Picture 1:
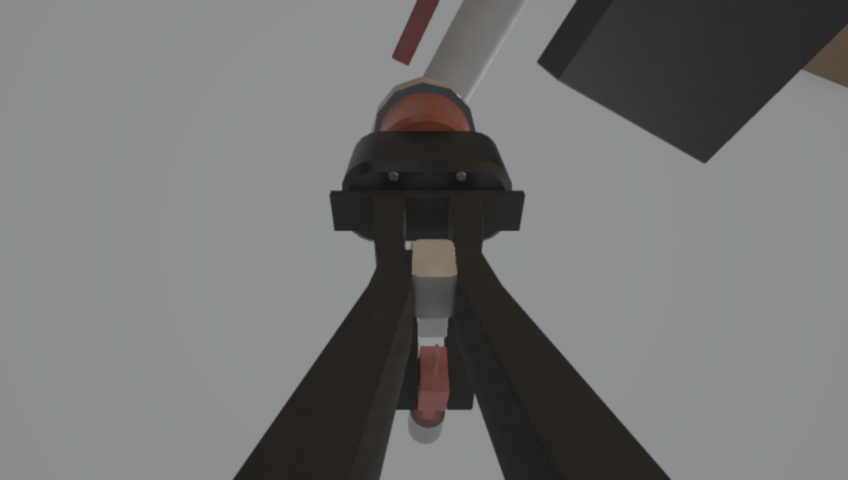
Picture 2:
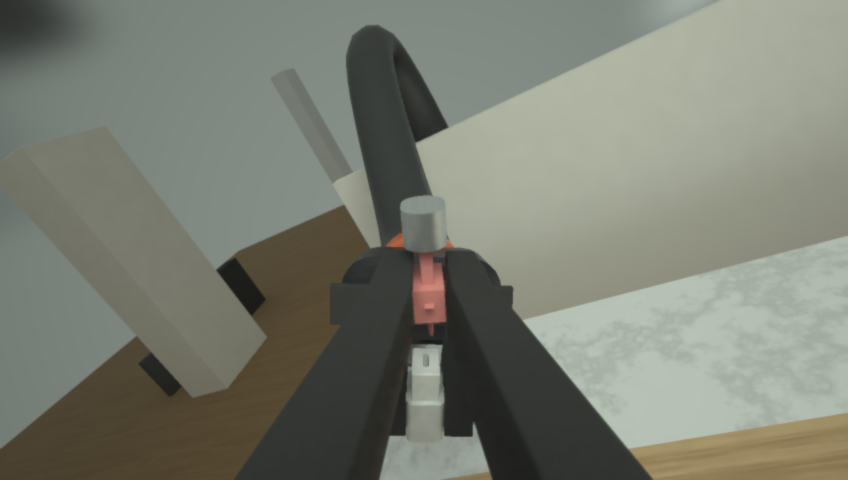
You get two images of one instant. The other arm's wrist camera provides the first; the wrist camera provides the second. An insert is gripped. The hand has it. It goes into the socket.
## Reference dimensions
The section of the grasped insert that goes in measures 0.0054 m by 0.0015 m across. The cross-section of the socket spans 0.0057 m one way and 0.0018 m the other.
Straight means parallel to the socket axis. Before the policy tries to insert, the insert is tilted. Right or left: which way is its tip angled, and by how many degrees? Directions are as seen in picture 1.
Right, 5 degrees
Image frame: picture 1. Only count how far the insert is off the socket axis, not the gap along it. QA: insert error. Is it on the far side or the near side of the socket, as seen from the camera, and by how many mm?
Near side, 4.3 mm
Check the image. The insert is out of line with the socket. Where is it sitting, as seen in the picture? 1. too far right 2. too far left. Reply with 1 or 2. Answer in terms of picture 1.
1
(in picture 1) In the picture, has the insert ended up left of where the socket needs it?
No
